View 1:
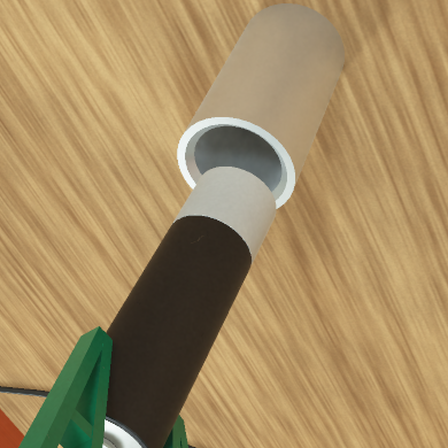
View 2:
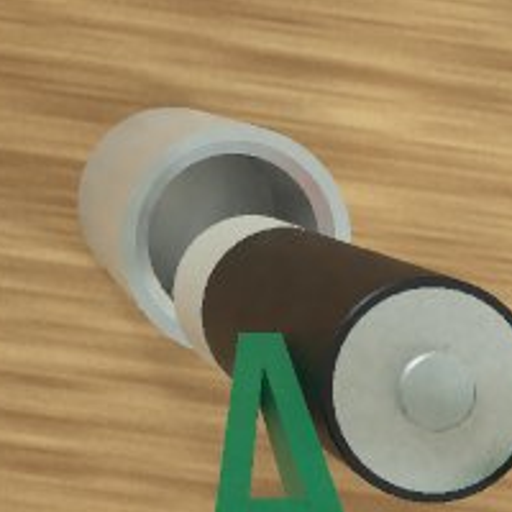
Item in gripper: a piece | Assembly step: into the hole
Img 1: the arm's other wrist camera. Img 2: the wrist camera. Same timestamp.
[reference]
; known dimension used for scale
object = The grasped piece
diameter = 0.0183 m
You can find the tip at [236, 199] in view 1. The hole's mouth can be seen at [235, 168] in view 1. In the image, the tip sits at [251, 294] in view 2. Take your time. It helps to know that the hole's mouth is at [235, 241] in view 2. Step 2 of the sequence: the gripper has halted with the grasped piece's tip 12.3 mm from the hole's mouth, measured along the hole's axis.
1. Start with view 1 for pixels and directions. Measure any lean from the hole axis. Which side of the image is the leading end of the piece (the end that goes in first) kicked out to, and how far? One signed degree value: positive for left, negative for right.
-2°
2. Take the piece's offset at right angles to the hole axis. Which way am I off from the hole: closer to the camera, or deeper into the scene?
Closer to the camera.
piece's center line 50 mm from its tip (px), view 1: [140, 375]
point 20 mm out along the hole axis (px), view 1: [206, 226]
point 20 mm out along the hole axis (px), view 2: [268, 261]
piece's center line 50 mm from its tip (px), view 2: [378, 361]
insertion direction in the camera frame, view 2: [-0.02, 0.03, 1.00]
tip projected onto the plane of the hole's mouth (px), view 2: [231, 280]
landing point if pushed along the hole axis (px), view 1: [253, 164]
